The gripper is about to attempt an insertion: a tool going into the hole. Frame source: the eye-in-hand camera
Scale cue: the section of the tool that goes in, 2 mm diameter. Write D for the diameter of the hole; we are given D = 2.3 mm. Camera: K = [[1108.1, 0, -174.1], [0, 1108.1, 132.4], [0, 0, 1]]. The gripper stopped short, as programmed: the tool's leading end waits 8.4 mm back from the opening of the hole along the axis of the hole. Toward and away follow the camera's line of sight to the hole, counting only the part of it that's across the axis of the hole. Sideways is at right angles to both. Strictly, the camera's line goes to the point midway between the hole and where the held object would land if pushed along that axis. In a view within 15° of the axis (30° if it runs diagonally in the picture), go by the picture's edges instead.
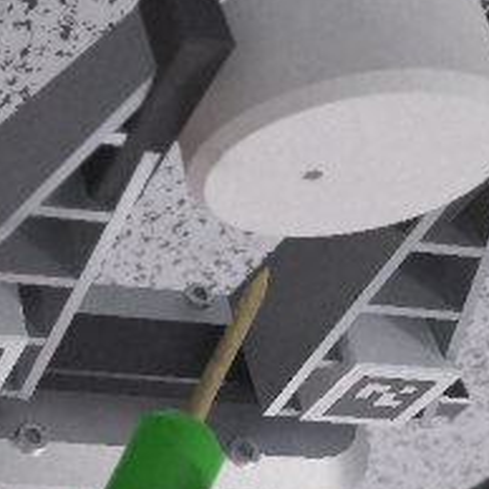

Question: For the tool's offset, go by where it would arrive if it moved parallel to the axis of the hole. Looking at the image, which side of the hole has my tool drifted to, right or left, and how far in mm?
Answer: Left, 6.9 mm
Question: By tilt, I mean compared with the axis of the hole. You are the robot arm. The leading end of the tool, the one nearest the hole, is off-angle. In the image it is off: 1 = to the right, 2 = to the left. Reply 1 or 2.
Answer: 1
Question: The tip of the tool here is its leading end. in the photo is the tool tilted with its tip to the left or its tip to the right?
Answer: right
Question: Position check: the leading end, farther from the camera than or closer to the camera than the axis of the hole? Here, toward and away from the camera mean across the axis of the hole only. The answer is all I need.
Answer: Farther
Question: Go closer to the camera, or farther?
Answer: Closer.
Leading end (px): [267, 268]
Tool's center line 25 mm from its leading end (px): [172, 458]
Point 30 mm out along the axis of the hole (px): [383, 442]
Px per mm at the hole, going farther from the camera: 4.1
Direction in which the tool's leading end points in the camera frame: [0.55, -0.74, 0.39]
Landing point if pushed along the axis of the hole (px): [252, 202]
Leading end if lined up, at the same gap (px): [330, 243]
